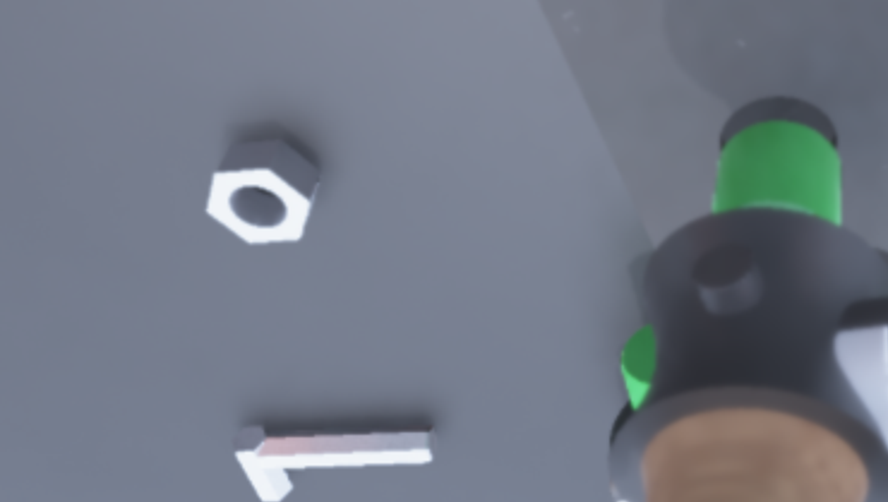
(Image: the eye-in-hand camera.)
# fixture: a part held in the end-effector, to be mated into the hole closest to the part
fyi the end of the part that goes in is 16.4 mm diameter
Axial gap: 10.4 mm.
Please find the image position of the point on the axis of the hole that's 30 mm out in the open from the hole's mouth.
(783, 296)
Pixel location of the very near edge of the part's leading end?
(778, 121)
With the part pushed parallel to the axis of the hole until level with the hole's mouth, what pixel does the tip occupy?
(778, 118)
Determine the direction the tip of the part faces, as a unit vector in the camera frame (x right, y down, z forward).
[0.11, -0.66, 0.74]
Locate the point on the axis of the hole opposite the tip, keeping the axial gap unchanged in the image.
(779, 191)
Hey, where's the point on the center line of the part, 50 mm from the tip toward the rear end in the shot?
(753, 482)
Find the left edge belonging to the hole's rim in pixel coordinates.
(719, 145)
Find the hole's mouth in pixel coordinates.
(778, 143)
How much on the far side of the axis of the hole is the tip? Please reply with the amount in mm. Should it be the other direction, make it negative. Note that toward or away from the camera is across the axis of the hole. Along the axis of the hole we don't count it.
-4.6
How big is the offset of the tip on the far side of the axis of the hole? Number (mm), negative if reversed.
-4.6
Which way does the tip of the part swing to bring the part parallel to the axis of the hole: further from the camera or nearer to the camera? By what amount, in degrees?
further, 0.8°
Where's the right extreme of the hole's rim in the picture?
(837, 141)
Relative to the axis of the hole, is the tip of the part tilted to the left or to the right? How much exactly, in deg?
right, 4.6°
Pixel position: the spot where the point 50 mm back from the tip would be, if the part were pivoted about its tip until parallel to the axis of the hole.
(791, 478)
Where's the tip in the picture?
(780, 166)
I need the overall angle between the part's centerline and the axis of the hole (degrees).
4.7°
